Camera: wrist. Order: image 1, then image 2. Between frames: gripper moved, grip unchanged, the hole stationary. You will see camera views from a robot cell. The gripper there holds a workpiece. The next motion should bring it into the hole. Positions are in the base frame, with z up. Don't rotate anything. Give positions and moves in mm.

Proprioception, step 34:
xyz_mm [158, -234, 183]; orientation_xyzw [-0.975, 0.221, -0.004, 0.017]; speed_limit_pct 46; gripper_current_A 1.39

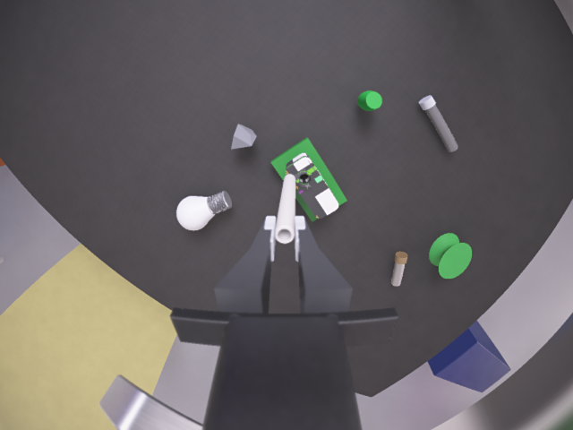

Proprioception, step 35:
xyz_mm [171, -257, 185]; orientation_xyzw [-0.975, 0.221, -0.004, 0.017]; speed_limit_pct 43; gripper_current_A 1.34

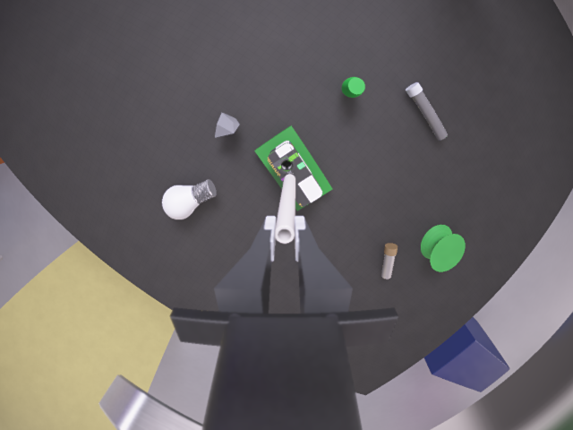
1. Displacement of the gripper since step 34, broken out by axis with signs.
[13, -23, 2]
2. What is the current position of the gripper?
[171, -257, 185]
